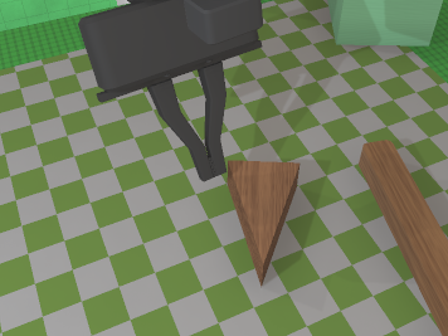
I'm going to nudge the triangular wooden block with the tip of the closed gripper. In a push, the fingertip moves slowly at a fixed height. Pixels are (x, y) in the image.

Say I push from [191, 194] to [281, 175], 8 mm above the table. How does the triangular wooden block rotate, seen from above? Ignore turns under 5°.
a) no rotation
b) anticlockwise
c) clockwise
c
